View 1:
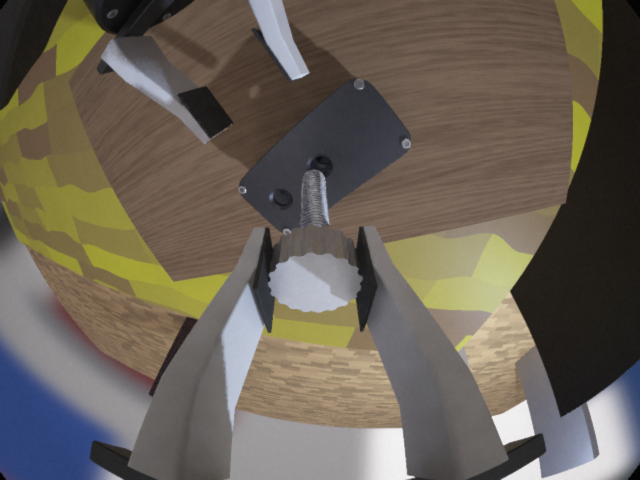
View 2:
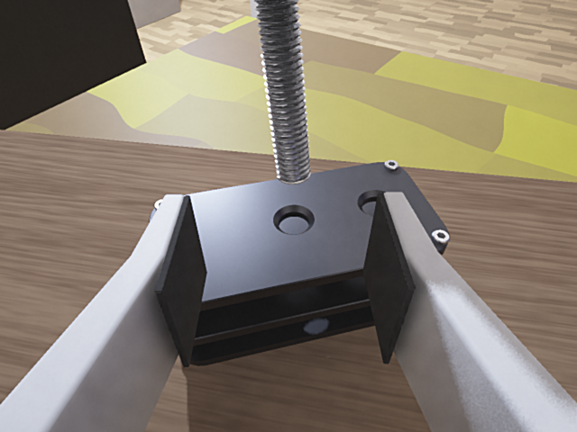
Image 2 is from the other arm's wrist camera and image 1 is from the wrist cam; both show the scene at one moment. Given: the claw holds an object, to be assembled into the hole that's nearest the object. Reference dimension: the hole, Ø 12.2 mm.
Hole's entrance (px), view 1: (319, 166)
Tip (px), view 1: (313, 179)
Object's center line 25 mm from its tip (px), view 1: (314, 204)
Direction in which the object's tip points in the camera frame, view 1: [-0.02, -0.66, 0.75]
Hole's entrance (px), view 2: (293, 219)
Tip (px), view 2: (293, 176)
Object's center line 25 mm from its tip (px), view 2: (287, 106)
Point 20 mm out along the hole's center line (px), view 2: (292, 180)
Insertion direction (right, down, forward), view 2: [0.03, 0.70, 0.72]
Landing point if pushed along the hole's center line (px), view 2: (295, 220)
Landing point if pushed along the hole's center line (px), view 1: (318, 166)
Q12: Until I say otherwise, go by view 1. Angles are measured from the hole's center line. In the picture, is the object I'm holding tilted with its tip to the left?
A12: Yes
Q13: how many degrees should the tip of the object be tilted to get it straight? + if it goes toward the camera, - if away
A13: -3.2°
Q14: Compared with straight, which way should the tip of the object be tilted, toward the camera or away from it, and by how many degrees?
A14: Away from the camera, 3.2°
